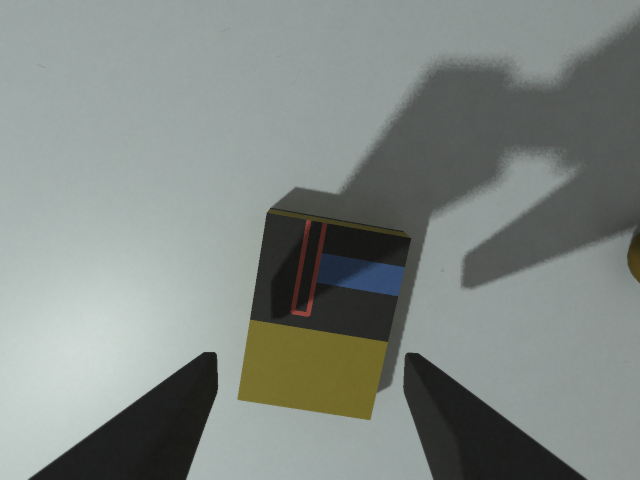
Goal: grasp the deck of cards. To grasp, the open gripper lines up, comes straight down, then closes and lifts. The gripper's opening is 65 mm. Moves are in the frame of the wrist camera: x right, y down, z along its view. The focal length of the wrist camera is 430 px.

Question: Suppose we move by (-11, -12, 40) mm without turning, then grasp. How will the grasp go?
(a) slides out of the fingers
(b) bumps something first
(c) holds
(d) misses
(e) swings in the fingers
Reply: b
